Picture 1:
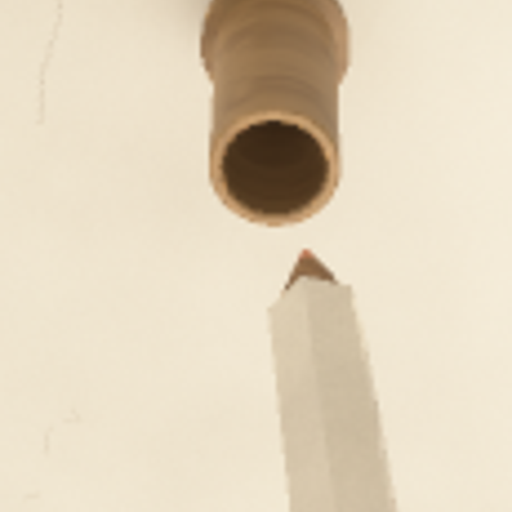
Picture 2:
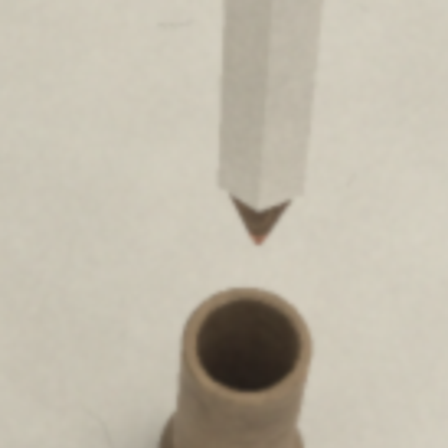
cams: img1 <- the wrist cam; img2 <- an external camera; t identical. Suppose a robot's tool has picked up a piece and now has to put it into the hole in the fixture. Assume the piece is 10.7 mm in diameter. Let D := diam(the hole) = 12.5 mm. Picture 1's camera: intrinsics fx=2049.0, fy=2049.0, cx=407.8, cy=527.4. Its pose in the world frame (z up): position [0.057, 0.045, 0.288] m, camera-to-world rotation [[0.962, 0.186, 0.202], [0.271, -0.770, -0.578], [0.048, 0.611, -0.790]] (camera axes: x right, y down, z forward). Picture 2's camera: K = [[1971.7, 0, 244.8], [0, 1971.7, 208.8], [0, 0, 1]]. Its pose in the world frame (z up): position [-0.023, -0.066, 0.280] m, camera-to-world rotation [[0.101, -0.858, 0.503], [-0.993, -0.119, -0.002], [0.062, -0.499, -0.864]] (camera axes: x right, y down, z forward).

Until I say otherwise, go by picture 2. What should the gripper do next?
Tilt the piece's rear end 2° right and 3° to the near side, pivoting on its leading end. Move the piece 0.37 cm to the near side. Then push it straight in.

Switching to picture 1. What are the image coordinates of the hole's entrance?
(274, 169)

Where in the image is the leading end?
(306, 253)

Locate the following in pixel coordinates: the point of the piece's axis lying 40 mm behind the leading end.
(335, 452)

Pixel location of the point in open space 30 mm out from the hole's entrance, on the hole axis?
(273, 300)

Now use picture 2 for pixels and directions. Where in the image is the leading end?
(258, 241)

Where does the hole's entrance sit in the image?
(247, 344)

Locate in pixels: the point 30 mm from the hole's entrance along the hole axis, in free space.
(264, 221)

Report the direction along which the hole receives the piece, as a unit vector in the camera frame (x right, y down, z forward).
[-0.06, 0.50, 0.86]

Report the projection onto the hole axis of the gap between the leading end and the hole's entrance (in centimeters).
1.88 cm

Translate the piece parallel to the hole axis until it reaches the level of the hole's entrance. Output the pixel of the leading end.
(247, 316)

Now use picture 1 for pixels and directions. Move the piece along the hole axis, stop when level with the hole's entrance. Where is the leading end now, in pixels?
(305, 174)
